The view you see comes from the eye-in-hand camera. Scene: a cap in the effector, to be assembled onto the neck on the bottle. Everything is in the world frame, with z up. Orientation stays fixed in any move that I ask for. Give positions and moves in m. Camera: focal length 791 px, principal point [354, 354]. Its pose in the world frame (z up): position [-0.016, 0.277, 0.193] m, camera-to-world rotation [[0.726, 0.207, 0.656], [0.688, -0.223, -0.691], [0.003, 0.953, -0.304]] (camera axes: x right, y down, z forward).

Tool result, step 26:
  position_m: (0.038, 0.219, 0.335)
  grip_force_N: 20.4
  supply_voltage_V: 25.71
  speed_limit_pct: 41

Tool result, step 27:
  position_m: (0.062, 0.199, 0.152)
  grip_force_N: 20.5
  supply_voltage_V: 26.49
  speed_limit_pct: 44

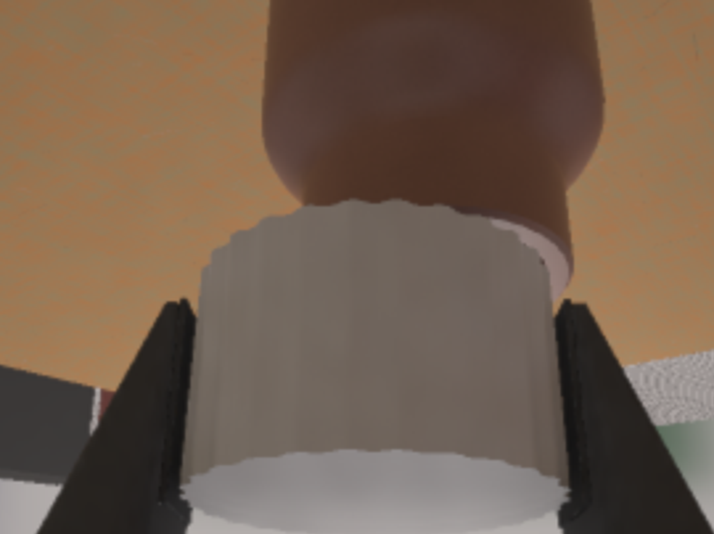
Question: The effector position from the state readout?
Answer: (0.062, 0.199, 0.152)
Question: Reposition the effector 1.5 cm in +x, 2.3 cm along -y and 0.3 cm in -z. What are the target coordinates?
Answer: (0.077, 0.176, 0.149)
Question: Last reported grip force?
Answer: 20.5 N
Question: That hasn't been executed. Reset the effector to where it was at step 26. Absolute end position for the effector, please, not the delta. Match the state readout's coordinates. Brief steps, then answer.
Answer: Now at (0.062, 0.199, 0.152)
Move by (-0.024, 0.020, 0.183)
x: 0.062 - 0.024 = 0.038
y: 0.199 + 0.020 = 0.219
z: 0.152 + 0.183 = 0.335
So: (0.038, 0.219, 0.335)
